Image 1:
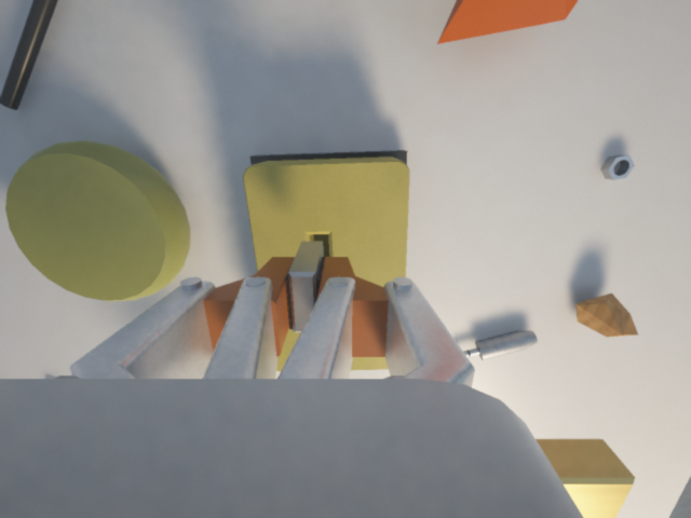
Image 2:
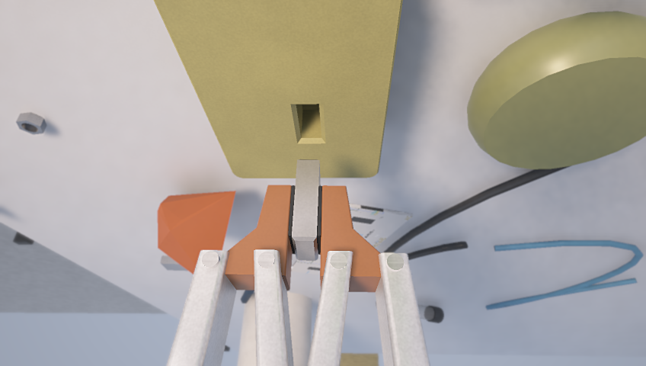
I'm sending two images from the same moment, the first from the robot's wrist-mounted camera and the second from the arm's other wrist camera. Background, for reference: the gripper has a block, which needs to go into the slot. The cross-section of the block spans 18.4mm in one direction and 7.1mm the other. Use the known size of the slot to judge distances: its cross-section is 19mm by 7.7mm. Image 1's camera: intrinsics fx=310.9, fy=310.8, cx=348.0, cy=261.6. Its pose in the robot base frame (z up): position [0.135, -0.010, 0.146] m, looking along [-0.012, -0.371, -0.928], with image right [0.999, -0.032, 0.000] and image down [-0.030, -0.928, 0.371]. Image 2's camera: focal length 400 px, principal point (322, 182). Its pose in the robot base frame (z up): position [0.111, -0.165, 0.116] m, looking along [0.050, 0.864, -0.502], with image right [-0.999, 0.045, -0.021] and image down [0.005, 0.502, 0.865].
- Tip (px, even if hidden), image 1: (313, 265)
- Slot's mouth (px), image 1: (320, 257)
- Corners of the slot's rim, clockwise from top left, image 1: (308, 235), (328, 235), (330, 278), (312, 279)
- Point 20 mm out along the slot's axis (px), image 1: (315, 278)
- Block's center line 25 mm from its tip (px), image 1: (304, 300)
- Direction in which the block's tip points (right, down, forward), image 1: [-0.01, -0.37, 0.93]
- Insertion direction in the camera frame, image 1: [0.00, -0.37, 0.93]
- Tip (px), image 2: (309, 173)
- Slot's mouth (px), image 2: (309, 125)
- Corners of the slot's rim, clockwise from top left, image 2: (295, 107), (318, 106), (321, 141), (300, 141)
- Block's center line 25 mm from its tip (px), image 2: (306, 242)
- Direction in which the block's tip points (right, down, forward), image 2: [0.03, -0.86, 0.50]
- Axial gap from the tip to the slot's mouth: 17.3 mm
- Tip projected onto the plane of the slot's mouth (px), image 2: (311, 131)
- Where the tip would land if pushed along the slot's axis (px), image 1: (318, 248)
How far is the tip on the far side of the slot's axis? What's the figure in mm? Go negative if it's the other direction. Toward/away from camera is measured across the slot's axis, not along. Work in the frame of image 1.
-3.5
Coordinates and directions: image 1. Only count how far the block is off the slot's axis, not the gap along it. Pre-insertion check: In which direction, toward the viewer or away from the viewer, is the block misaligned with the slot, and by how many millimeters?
Toward the viewer, 3.5 mm
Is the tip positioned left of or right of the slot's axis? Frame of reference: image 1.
Left
